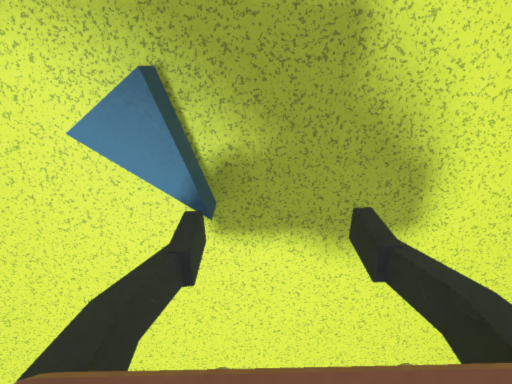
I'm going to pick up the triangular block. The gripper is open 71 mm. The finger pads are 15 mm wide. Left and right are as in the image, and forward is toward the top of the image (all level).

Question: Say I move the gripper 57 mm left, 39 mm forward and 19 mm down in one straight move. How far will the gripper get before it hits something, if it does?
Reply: About 37 mm
